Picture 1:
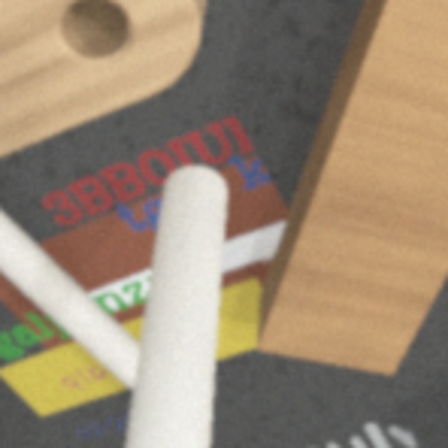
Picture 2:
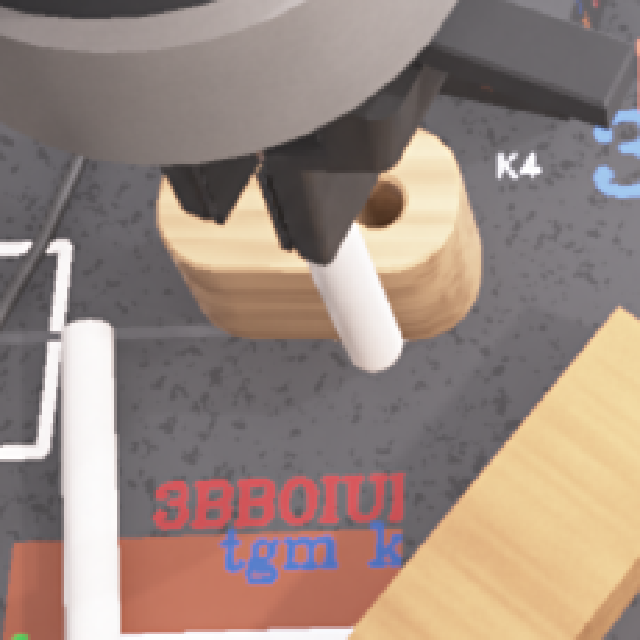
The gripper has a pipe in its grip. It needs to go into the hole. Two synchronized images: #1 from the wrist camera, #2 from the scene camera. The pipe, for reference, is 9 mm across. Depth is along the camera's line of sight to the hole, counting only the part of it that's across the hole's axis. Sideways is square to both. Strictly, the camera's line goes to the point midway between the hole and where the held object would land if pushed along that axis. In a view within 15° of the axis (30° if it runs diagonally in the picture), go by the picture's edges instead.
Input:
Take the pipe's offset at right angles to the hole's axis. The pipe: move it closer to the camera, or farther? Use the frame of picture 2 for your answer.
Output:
Farther

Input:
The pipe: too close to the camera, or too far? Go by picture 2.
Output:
Too close
